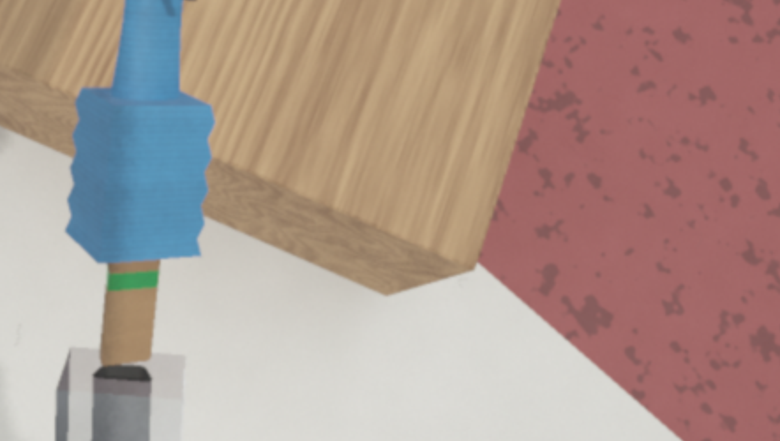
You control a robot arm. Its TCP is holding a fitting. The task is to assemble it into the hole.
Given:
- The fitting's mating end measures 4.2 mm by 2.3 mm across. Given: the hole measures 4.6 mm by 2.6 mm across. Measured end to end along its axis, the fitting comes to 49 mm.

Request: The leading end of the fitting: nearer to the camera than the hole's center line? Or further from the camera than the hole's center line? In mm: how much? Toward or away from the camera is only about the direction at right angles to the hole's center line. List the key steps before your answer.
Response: Leading end at (121, 357), hole at (123, 371)
Gap along the axis ≈ 2.0 mm
Pushed straight in, it lands at (120, 380)
Its miss has a component of 9.0 px nearer to the camera
Scale that way ≈ 5.94 px/mm
Offset = 9.0 / 5.94 = 1.5 mm
So: Nearer, 1.5 mm
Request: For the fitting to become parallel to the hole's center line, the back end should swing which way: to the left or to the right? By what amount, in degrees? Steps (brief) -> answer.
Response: Leading end at (121, 357)
20 mm back along its center line: (144, 105)
If it were straight, that would be at (129, 104)
The difference has a component of 15.4 px to the right
At about 13.4 px/mm, that's 15.4 / 13.4 = 1.1 mm
Its back end leans asin(1.1 / 20) = 3° that way, so its leading end points to the left
So: Left, 3°
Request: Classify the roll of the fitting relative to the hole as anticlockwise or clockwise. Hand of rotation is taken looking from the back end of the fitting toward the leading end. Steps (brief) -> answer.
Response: Across its leading end, its midline runs from (96, 359) to (145, 354)
Matched to the hole, that would run from (94, 353) to (147, 360)
So it's rolled about 29° anticlockwise
So: Anticlockwise
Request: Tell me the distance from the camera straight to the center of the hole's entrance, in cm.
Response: 8.6 cm
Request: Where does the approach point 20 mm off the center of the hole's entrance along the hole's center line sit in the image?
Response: (131, 125)
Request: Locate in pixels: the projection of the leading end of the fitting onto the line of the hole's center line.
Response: (124, 348)
